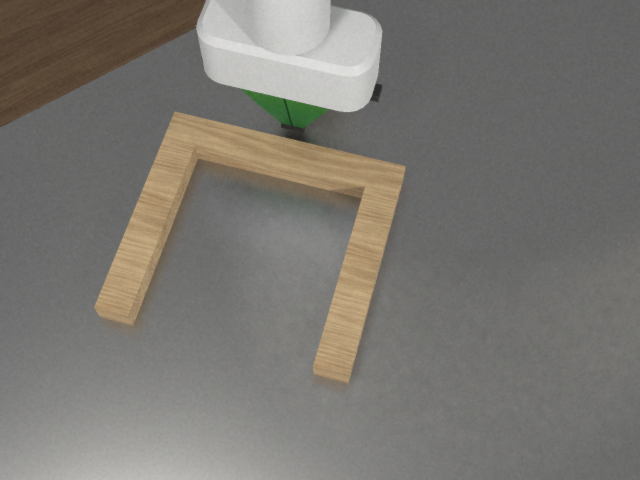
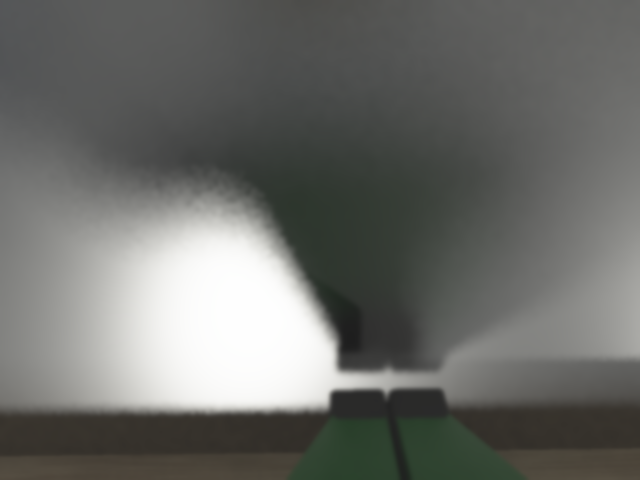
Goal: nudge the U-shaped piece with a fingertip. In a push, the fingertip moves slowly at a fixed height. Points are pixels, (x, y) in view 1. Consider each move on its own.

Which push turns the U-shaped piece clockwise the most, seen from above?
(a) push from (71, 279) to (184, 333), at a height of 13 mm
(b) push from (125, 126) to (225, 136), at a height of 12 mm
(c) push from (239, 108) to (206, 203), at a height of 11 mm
(b)
